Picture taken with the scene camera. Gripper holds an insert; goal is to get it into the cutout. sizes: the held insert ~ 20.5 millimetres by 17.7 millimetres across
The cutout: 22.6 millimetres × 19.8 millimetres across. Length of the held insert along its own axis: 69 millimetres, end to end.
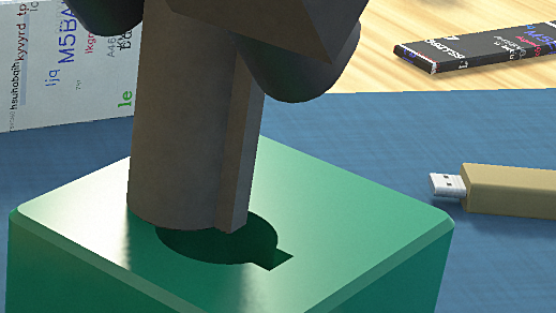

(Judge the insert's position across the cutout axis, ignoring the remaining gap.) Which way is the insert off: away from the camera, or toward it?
away
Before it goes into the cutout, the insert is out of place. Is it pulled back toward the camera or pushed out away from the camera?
Pushed out
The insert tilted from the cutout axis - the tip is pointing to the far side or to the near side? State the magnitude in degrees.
0°
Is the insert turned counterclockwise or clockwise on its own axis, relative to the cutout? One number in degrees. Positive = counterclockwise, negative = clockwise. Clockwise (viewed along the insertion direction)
3
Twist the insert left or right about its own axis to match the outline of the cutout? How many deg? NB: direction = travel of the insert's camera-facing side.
Left, 3°
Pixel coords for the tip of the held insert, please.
(178, 206)
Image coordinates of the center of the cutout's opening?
(216, 232)
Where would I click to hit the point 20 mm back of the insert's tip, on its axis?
(191, 95)
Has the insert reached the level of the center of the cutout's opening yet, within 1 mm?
Yes
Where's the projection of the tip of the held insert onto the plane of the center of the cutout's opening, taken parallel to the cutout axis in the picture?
(178, 206)
